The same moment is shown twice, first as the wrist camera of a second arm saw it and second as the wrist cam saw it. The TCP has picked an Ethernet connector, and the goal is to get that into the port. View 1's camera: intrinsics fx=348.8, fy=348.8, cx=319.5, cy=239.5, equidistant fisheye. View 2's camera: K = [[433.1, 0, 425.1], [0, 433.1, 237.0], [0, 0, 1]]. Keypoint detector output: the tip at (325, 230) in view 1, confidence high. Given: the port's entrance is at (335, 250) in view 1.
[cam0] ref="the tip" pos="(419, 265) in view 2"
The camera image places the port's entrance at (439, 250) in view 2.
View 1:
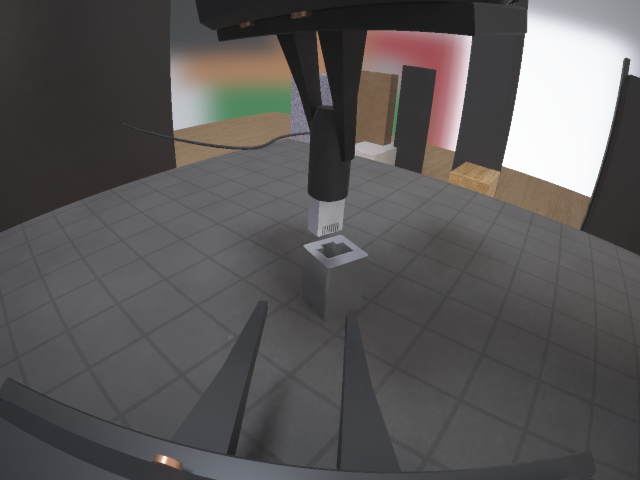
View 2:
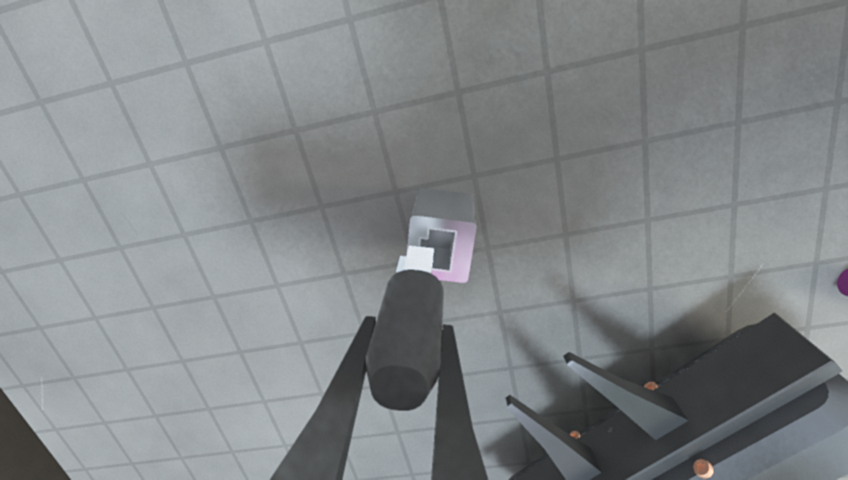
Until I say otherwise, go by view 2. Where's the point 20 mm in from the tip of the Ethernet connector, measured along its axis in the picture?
(413, 305)
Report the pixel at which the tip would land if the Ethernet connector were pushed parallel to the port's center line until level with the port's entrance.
(421, 254)
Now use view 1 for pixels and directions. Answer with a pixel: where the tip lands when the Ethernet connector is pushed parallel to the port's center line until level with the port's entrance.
(323, 245)
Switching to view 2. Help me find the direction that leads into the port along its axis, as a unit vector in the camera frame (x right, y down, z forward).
[0.07, -0.40, 0.91]
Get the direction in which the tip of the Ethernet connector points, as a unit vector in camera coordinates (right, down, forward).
[0.07, -0.40, 0.91]
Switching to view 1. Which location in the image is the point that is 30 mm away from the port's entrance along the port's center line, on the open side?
(342, 177)
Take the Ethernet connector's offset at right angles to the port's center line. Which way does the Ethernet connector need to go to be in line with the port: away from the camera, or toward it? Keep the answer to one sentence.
It needs to go toward the camera.
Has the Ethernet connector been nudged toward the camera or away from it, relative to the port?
Away from it
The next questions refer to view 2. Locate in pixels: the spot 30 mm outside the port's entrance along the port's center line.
(434, 307)
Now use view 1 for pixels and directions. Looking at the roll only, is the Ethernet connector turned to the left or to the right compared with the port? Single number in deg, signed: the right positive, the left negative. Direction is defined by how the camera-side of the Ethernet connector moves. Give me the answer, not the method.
1
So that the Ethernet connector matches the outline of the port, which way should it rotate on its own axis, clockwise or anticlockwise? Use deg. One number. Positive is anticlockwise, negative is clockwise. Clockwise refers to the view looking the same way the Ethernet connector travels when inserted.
-1
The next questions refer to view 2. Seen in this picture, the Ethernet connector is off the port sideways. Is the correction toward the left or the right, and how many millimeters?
Toward the right, 5.0 mm
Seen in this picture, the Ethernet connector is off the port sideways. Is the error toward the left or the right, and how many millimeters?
Toward the left, 5.0 mm
